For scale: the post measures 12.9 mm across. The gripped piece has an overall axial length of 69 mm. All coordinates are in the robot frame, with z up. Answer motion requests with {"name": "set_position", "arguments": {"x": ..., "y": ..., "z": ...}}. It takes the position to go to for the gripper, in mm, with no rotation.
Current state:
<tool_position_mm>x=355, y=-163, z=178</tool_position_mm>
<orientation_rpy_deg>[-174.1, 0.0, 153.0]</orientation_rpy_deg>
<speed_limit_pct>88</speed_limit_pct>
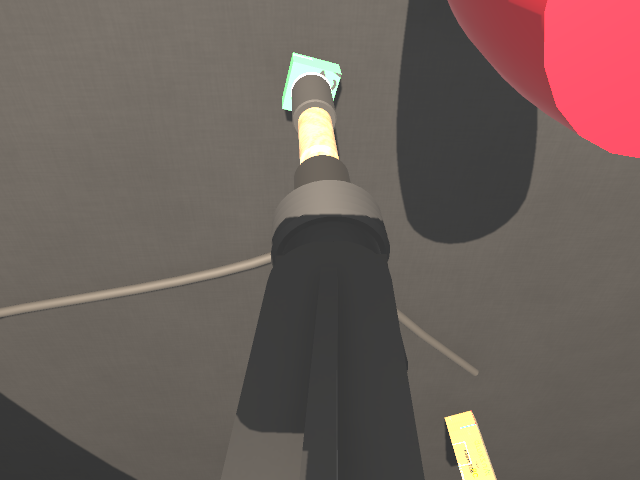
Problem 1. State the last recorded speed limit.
88%
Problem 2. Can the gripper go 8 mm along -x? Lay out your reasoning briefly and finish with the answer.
Now at x=355, y=-163, z=178
Move by x=-8, y=0, z=0
x: 355 - 8 = 347
y: -163 + 0 = -163
z: 178 + 0 = 178
Final answer: {"name": "set_position", "arguments": {"x": 347, "y": -163, "z": 178}}
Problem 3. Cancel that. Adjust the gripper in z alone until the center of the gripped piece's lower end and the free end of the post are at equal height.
{"name": "set_position", "arguments": {"x": 355, "y": -163, "z": 169}}
